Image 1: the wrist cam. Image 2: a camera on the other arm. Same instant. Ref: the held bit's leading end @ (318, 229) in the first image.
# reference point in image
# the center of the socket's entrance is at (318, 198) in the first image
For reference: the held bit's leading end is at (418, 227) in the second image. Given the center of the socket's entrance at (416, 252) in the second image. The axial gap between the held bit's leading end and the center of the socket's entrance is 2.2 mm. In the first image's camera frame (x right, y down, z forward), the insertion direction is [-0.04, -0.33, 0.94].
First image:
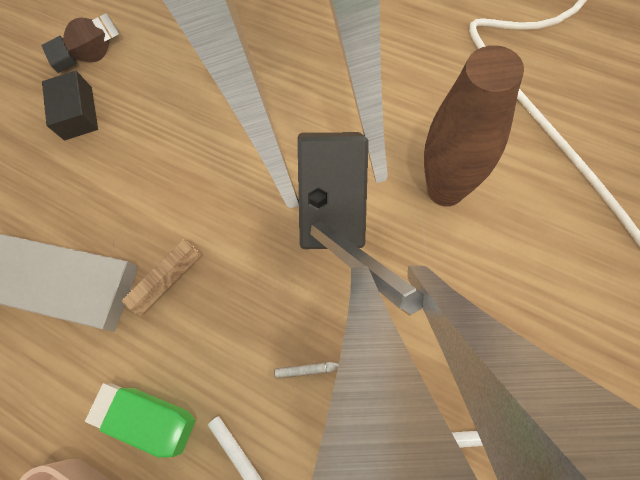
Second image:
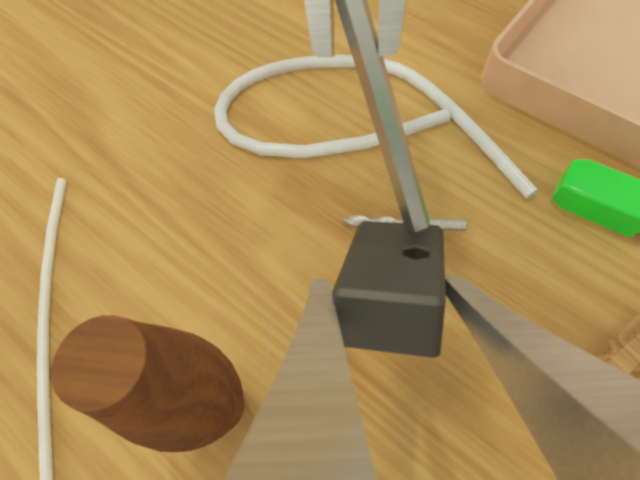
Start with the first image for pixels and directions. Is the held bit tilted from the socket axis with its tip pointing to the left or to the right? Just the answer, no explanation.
left
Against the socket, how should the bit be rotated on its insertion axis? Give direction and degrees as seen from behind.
Anticlockwise 10.5°
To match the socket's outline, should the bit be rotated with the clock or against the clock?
against
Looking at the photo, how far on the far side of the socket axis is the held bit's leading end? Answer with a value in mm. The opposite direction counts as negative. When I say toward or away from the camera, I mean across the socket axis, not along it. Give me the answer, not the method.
11
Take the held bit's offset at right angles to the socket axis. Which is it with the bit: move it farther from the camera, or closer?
Move it closer to the camera, 11 mm.
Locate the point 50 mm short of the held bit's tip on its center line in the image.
(380, 277)
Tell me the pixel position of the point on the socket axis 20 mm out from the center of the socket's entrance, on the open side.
(320, 213)
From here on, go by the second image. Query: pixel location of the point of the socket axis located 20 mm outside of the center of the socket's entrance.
(420, 180)
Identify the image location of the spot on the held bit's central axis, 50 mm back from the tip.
(365, 50)
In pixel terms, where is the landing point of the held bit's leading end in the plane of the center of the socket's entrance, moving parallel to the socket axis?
(418, 234)
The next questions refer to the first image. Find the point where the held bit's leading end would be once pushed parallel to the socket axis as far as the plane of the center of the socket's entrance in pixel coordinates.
(318, 227)
